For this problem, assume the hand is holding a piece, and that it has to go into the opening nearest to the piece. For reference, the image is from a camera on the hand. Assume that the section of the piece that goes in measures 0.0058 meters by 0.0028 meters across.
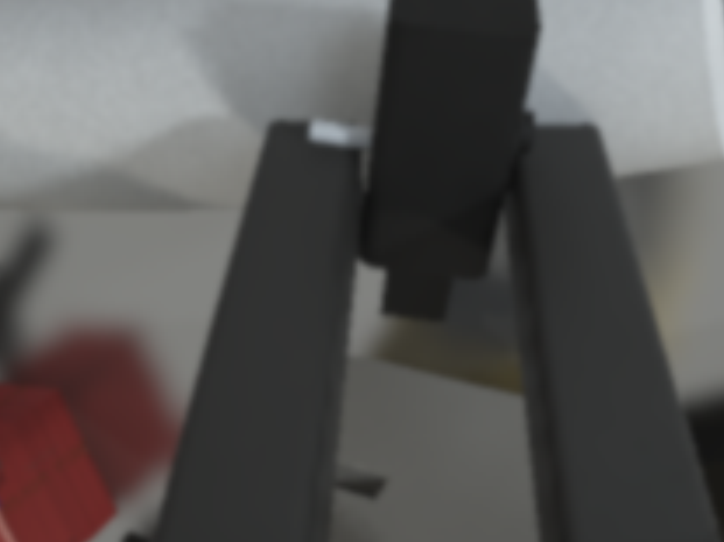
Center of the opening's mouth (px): (350, 477)
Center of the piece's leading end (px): (412, 308)
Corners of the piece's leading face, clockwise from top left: (381, 294), (444, 301), (444, 323), (379, 315)
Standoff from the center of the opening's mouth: 21.0 mm
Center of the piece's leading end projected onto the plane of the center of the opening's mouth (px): (398, 474)
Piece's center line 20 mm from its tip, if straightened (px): (429, 108)

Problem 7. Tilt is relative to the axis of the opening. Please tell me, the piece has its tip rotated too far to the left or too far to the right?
Too far to the left.

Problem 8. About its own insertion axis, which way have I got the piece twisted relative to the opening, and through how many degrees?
Counterclockwise, through 19 degrees.

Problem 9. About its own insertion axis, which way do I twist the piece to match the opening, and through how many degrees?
Clockwise, through 19 degrees.

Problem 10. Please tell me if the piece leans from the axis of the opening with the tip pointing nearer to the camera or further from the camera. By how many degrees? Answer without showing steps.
14° further

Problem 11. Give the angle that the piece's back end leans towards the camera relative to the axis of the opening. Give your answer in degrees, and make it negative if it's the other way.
14

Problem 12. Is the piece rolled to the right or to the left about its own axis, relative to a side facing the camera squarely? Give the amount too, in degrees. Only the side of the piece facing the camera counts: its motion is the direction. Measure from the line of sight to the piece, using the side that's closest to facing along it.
4° right
